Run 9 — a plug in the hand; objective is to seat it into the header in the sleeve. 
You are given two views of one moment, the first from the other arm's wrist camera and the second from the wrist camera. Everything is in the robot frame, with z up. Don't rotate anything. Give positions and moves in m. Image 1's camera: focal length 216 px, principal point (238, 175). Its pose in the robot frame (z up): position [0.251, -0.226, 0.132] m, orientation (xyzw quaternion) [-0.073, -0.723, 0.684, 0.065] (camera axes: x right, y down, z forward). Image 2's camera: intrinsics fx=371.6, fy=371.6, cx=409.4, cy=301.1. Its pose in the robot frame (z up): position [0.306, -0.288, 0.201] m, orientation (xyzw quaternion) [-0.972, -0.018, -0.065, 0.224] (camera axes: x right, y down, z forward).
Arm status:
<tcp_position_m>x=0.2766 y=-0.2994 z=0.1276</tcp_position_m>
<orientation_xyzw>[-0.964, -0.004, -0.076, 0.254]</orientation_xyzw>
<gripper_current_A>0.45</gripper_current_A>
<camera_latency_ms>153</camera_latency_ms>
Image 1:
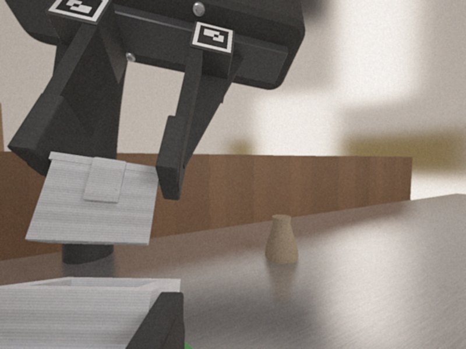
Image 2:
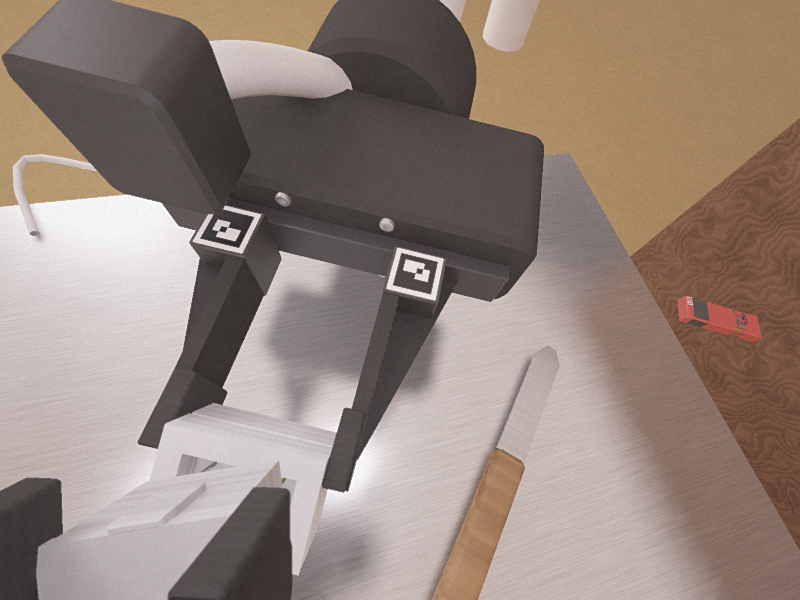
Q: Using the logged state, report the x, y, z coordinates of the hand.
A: x=0.2766 y=-0.2994 z=0.1276
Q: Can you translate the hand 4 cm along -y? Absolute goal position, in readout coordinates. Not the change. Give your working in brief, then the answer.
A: Now at x=0.2766 y=-0.2994 z=0.1276
Move by x=0.0000 y=-0.0400 z=0.0000
x: 0.2766 + 0.0000 = 0.2766
y: -0.2994 - 0.0400 = -0.3394
z: 0.1276 + 0.0000 = 0.1276
Final answer: x=0.2766 y=-0.3394 z=0.1276
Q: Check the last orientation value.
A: [-0.964, -0.004, -0.076, 0.254]
